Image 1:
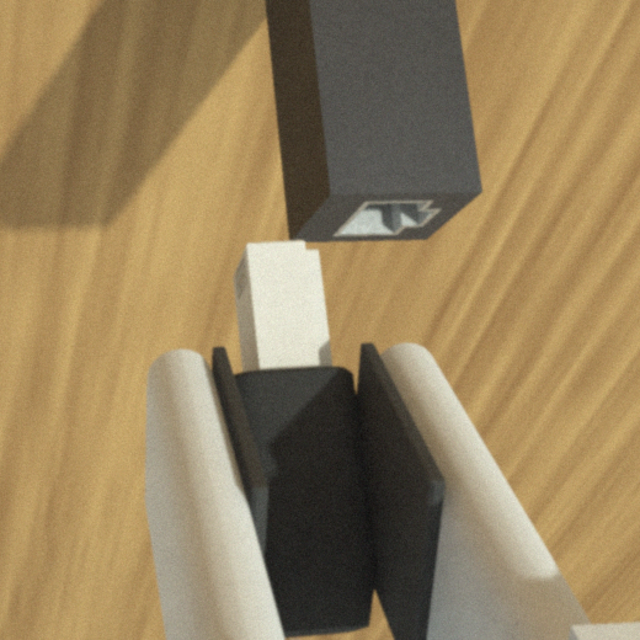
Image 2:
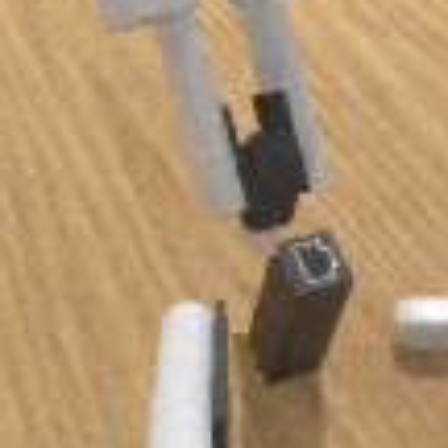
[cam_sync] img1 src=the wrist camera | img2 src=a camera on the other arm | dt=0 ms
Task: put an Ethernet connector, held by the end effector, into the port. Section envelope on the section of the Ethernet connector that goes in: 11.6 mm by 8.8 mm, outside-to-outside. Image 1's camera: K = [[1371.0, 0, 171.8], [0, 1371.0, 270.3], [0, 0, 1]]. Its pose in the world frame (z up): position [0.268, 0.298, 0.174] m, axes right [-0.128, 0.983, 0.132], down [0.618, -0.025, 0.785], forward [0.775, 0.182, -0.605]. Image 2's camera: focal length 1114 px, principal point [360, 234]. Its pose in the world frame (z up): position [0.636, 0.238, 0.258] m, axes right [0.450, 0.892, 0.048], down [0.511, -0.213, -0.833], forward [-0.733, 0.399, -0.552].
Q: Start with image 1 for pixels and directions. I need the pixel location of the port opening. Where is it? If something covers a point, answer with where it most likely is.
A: [381, 218]
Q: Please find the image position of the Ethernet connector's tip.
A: [267, 257]
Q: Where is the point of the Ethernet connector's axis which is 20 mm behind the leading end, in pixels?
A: [286, 427]
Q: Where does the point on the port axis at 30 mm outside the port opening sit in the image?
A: [410, 460]
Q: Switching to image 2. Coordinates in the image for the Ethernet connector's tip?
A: [255, 243]
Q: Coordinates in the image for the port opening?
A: [313, 261]
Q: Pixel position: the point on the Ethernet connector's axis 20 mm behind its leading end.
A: [264, 199]
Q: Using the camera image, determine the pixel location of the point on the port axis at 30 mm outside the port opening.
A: [333, 201]
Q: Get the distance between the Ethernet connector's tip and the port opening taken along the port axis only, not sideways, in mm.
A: 6.6
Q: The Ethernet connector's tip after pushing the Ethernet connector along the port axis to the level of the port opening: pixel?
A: [252, 256]
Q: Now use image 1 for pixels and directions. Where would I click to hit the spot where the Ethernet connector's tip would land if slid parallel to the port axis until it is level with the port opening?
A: [262, 203]
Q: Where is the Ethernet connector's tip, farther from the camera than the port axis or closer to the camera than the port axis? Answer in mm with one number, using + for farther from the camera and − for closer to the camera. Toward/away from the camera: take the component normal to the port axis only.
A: -11.7
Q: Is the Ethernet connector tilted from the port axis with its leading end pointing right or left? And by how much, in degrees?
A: 1 degree left
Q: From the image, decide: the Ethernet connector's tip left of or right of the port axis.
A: left
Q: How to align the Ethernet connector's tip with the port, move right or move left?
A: right
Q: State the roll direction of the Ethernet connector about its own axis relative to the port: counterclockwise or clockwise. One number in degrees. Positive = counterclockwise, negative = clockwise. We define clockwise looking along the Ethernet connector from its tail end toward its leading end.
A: 4
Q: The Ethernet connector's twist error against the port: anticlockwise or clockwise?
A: The twist error is anticlockwise.
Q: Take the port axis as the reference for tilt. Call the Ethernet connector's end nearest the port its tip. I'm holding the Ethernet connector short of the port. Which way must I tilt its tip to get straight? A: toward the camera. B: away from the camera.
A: A
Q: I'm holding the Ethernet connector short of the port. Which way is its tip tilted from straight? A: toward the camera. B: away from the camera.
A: B
